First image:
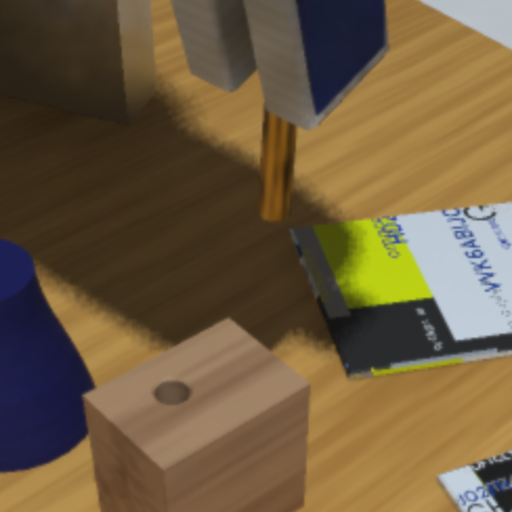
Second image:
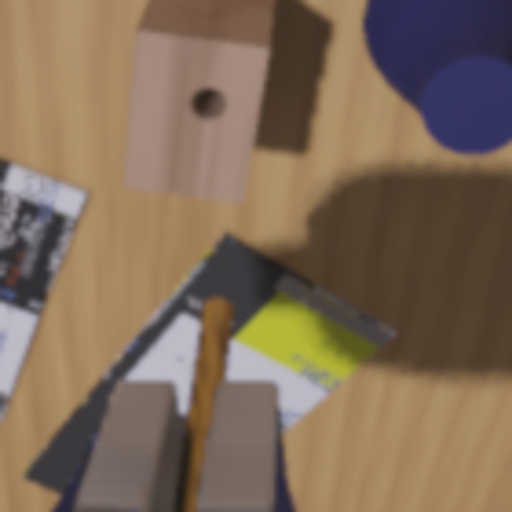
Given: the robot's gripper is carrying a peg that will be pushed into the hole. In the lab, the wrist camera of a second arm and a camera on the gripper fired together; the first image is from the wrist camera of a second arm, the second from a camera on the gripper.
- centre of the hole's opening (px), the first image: (172, 390)
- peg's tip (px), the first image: (273, 214)
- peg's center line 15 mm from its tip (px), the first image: (278, 144)
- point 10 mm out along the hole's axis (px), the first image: (169, 351)
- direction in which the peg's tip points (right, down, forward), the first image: [-0.12, 0.65, 0.75]
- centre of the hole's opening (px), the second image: (209, 105)
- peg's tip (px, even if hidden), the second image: (218, 308)
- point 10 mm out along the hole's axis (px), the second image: (204, 131)
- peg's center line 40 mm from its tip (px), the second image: (196, 478)
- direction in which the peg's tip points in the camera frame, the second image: [0.02, -0.70, 0.72]
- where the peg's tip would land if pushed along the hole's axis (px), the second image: (226, 239)
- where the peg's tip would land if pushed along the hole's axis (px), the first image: (272, 304)
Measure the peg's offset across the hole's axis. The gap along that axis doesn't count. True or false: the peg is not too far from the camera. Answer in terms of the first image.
False
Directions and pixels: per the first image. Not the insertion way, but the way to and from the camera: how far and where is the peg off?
25.2 mm too far from the camera
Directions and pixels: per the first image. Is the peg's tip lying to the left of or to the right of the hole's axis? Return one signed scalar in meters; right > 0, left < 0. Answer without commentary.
0.0201
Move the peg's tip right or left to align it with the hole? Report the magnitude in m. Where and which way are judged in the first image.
left, 0.0201 m
